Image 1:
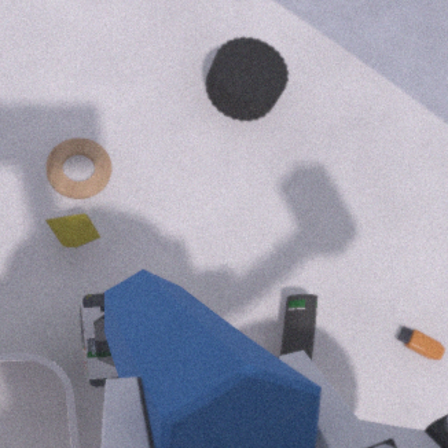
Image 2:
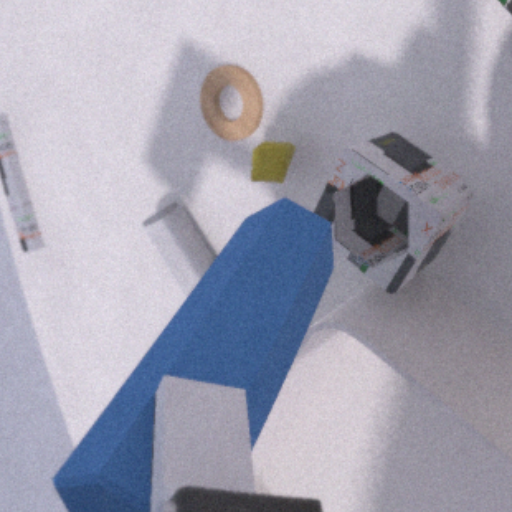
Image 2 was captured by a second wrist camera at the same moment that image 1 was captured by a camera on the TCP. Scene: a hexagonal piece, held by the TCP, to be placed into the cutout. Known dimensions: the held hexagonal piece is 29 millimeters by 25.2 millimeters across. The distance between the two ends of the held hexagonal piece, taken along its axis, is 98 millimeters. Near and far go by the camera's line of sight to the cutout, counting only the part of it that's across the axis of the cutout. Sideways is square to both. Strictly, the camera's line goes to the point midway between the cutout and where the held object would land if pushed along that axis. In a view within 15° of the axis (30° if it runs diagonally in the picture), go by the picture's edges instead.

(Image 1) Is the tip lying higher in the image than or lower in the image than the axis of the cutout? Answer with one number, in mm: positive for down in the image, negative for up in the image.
-8
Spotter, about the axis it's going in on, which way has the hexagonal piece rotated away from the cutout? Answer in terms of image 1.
Clockwise
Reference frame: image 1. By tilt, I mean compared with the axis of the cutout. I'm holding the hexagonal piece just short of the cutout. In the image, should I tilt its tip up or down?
Down
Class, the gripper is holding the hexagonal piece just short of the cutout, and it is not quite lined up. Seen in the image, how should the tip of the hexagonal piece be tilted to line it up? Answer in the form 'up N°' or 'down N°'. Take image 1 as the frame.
down 21°
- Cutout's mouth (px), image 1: (131, 336)
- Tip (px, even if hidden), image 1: (142, 308)
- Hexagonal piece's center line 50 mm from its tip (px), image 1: (176, 356)
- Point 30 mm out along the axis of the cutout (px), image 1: (142, 331)
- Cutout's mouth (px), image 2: (370, 222)
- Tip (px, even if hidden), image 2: (291, 240)
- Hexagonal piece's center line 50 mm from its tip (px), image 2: (225, 353)
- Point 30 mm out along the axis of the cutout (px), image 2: (321, 250)
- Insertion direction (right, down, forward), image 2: [0.69, -0.29, 0.67]
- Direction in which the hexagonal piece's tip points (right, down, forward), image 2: [0.41, -0.50, 0.77]
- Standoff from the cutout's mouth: 35 mm
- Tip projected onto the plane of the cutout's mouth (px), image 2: (352, 208)
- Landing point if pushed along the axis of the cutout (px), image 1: (129, 318)
